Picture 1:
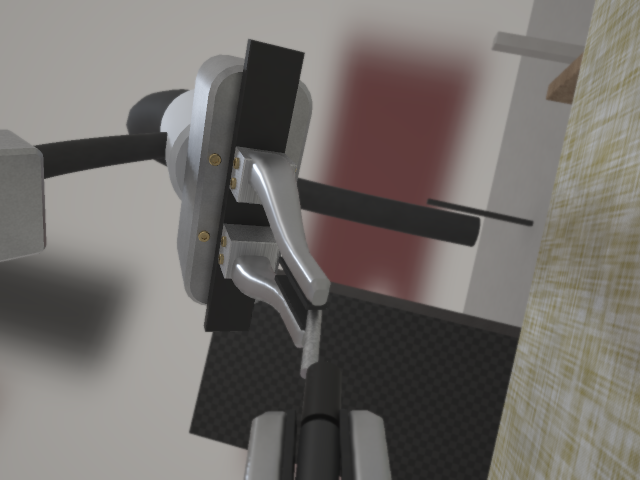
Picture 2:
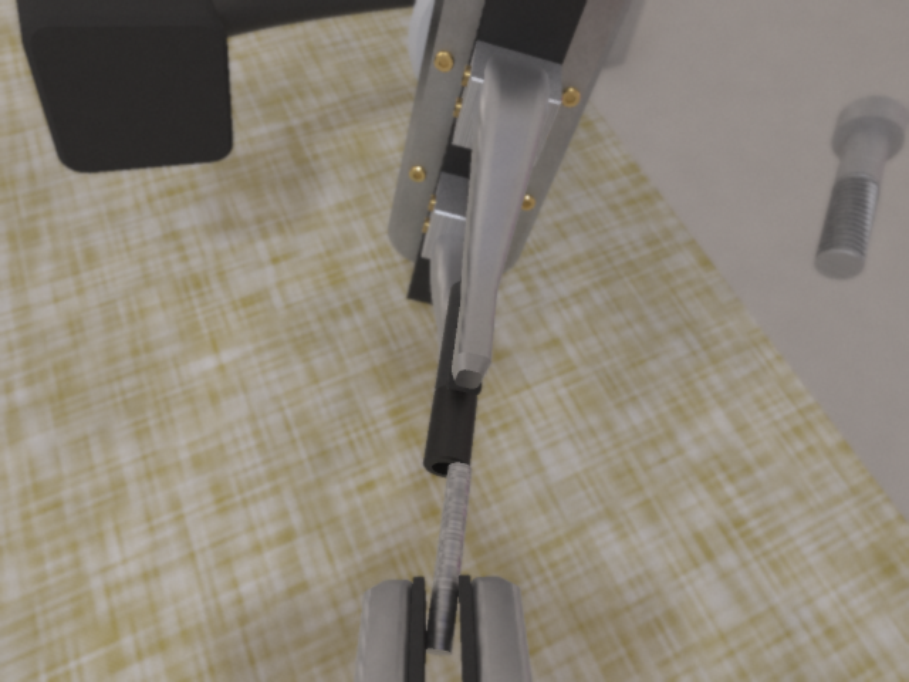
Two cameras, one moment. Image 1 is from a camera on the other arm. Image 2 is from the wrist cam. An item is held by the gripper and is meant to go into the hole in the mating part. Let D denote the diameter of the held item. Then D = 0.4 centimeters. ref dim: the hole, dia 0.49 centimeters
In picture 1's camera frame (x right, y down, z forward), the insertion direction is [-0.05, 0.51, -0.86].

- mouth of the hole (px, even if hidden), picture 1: (323, 372)
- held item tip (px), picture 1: (308, 373)
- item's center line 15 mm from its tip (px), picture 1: (313, 330)
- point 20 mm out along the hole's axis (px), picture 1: (327, 316)
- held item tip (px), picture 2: (460, 468)
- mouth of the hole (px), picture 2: (446, 468)
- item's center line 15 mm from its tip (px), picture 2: (449, 559)
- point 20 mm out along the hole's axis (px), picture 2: (429, 589)
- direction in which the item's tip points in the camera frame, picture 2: [0.12, -0.80, 0.59]
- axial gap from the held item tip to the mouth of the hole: 1 mm
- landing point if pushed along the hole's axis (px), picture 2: (460, 462)
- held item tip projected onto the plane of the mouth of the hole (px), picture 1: (308, 377)
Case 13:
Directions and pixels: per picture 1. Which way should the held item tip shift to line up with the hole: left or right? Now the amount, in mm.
4 mm right
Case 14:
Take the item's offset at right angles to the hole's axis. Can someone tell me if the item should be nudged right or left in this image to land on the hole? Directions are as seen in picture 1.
It should be nudged right.
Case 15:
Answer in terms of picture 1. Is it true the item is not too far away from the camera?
No
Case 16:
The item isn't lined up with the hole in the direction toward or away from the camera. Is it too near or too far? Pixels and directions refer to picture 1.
Too far
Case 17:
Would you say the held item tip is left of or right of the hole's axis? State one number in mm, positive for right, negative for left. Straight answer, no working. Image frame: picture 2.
2
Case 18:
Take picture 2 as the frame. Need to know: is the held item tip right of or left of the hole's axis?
right
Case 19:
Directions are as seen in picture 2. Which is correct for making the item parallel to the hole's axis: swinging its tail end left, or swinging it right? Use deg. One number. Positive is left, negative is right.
0.0
